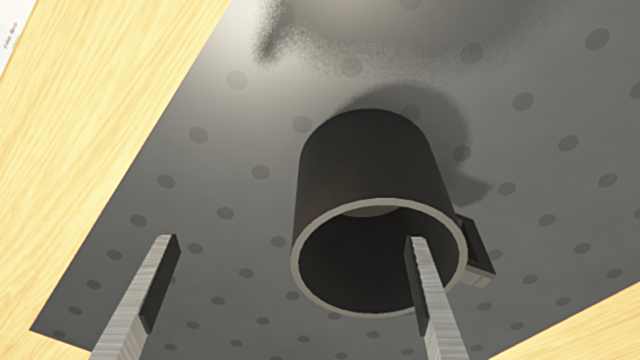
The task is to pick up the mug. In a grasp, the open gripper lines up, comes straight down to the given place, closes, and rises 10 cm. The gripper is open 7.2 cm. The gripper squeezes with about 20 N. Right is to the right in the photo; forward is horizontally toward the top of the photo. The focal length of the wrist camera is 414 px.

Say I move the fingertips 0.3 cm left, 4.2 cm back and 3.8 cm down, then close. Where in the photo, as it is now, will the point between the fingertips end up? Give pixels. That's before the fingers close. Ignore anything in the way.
(295, 248)

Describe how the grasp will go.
It's held firmly, and lifts cleanly.

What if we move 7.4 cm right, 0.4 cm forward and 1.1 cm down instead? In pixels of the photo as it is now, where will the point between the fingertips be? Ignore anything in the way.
(517, 212)

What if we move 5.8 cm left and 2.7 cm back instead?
(133, 294)
